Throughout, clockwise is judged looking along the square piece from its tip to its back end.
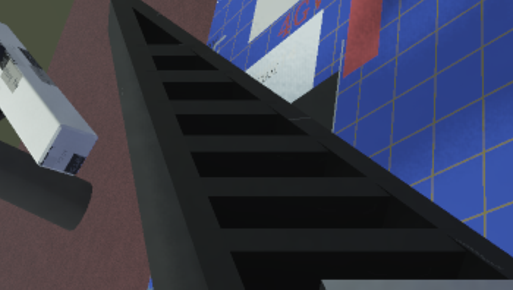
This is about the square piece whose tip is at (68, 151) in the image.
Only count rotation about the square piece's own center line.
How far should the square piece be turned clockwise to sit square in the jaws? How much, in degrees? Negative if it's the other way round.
15.0
